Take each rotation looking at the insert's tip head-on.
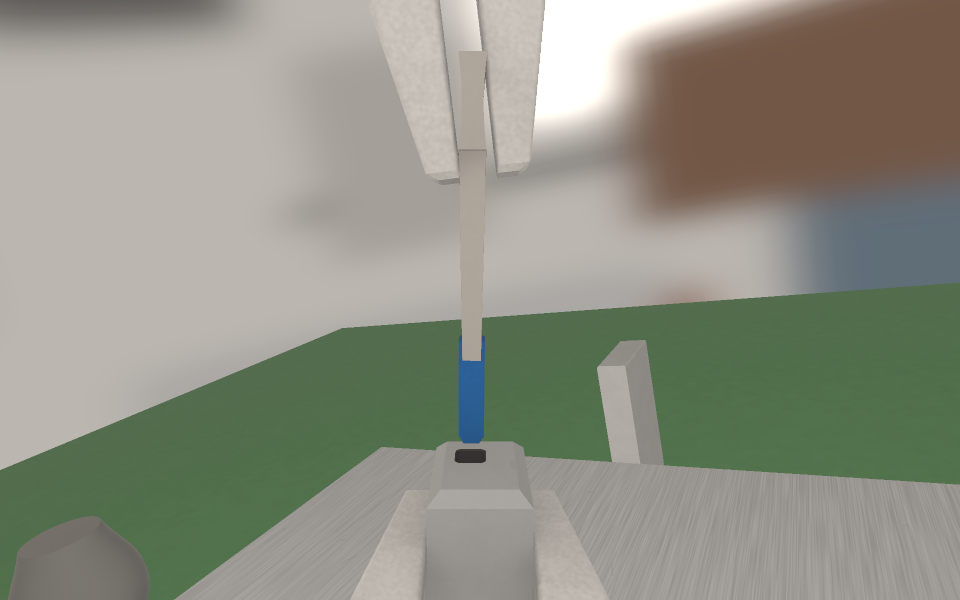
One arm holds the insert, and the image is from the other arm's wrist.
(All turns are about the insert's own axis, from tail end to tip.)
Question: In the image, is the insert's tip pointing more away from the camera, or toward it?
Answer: Away
